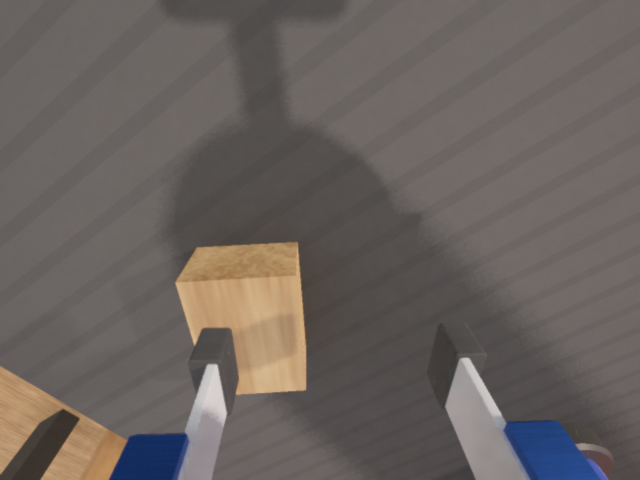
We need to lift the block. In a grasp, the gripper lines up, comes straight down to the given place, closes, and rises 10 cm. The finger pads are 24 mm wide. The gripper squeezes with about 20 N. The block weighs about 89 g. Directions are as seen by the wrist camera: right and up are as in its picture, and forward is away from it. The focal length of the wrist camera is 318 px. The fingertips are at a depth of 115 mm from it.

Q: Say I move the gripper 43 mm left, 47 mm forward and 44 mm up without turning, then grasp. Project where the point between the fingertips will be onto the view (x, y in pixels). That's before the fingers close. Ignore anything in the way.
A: (246, 233)

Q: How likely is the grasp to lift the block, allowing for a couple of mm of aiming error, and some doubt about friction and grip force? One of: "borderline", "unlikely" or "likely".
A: borderline

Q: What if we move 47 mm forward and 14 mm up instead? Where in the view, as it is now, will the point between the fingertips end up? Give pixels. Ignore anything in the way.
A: (330, 292)
